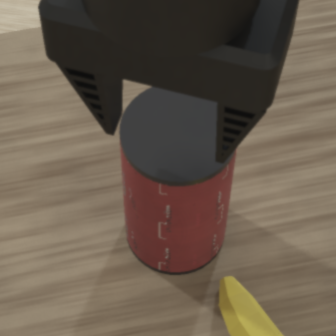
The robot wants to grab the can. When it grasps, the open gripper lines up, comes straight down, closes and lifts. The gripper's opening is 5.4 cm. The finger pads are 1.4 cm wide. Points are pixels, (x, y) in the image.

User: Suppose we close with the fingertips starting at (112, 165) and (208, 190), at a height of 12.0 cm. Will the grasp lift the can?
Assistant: No.
